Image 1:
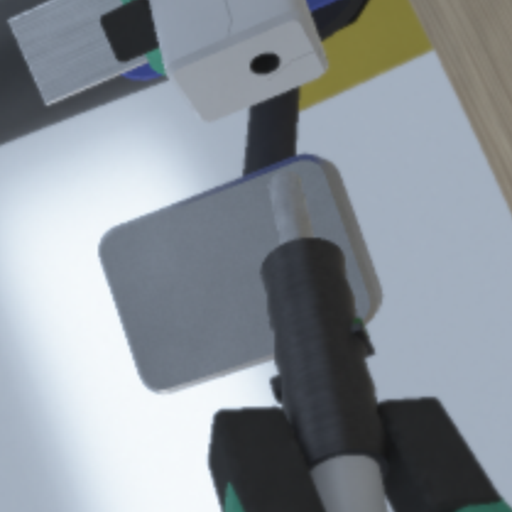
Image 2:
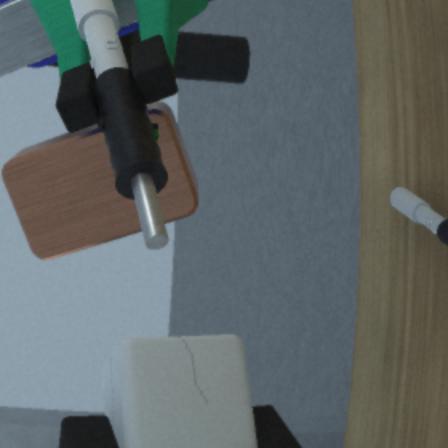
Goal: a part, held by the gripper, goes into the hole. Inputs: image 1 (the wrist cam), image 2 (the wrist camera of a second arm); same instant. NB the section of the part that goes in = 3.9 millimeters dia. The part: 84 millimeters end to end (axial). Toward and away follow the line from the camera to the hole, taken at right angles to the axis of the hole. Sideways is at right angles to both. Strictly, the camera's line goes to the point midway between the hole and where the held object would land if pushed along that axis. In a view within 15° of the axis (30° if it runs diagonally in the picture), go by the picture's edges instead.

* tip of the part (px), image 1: [284, 183]
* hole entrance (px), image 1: [265, 63]
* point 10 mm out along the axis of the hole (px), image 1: [283, 123]
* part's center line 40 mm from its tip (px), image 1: [341, 469]
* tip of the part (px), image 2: [157, 242]
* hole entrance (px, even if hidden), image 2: [183, 351]
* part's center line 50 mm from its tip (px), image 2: [107, 57]
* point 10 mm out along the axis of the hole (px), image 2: [175, 290]
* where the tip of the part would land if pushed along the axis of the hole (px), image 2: [171, 352]
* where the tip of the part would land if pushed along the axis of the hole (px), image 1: [251, 67]

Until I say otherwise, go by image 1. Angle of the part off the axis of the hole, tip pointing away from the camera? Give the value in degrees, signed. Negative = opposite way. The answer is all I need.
12

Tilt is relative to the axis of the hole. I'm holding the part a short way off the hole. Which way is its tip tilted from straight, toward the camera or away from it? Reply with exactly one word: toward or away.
away

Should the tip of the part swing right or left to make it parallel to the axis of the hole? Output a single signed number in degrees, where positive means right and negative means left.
-2

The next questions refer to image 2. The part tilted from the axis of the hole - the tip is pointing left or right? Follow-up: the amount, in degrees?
right, 4°

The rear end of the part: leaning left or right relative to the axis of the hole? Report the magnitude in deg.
left, 4°

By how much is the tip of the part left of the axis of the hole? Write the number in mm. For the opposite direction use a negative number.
1.8

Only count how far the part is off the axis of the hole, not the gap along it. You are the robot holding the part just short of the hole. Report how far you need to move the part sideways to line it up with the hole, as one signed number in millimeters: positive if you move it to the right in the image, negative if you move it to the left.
+1.8 mm
